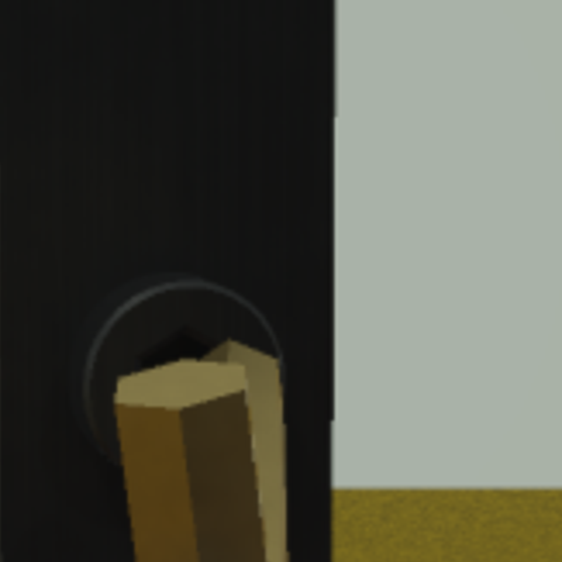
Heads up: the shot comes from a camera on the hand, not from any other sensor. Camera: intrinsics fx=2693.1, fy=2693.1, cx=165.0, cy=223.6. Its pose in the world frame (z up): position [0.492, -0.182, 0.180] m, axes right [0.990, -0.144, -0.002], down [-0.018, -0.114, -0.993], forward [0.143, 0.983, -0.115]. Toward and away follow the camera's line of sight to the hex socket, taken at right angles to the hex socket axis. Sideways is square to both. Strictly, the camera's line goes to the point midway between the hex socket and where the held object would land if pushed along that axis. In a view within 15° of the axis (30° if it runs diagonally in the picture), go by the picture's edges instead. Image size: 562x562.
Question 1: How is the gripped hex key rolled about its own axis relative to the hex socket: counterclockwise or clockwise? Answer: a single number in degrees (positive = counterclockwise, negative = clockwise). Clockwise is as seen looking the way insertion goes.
8

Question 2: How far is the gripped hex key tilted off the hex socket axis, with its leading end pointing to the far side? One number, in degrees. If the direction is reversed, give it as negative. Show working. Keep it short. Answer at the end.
Leading end at [235, 387]
30 mm back along its center line: [230, 558]
If it were straight, that would be at [386, 475]
The difference has a component of 80.5 px to the near side
At about 16.23 px/mm, that's 80.5 / 16.23 = 5.0 mm
Its back end leans asin(5.0 / 30) = 10° that way, so its leading end points to the far side
Answer: 10

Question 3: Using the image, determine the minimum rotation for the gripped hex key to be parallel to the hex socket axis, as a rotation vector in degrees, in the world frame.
[-9, -1, 17]

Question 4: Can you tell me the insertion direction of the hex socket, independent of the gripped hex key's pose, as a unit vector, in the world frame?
[-0.12, 0.99, 0.00]

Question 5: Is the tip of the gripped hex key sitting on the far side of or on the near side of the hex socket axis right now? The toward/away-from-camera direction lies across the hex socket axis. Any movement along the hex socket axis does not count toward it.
near side

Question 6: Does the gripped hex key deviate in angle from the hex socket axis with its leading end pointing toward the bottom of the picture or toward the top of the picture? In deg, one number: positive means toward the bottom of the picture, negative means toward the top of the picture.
-17

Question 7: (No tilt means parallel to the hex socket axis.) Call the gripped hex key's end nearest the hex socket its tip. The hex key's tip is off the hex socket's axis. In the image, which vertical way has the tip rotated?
Up

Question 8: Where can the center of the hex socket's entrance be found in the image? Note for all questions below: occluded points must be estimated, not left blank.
[186, 385]

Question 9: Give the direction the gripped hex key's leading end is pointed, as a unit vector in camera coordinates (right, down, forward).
[0.03, -0.27, 0.96]

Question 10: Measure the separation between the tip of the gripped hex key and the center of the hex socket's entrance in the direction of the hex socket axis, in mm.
12.0 mm

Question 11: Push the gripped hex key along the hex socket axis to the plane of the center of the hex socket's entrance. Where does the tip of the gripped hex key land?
[186, 359]

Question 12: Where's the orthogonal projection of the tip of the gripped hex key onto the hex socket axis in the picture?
[234, 415]
